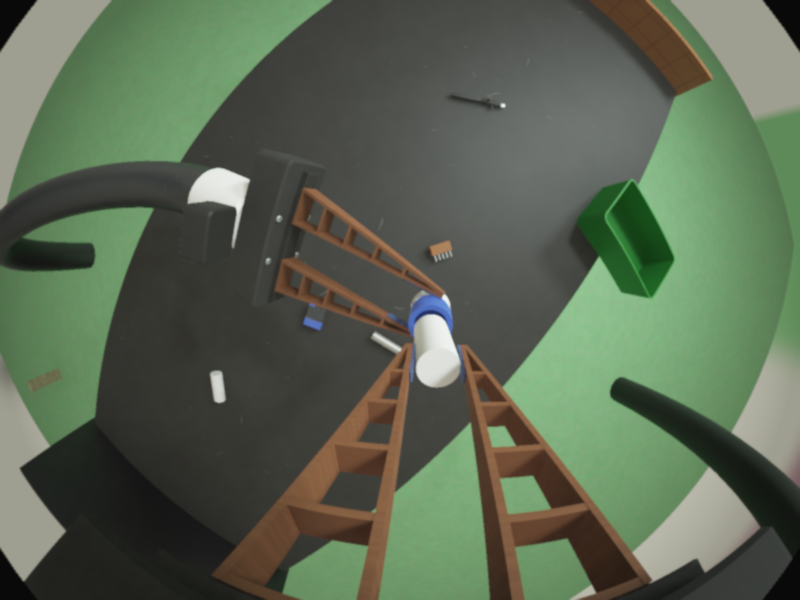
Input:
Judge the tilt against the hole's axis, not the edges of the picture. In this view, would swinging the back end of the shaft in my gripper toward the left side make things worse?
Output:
No
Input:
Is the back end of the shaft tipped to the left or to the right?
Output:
right
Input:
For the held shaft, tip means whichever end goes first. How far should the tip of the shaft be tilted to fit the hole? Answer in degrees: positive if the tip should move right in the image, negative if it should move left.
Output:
+4.3°
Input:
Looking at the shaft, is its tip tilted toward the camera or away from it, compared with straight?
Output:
away
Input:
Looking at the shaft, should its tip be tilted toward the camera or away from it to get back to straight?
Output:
toward
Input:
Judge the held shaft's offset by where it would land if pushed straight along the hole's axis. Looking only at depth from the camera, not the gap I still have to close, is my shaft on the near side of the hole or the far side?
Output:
It's on the near side.
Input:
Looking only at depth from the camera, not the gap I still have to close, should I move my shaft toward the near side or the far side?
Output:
Toward the far side.
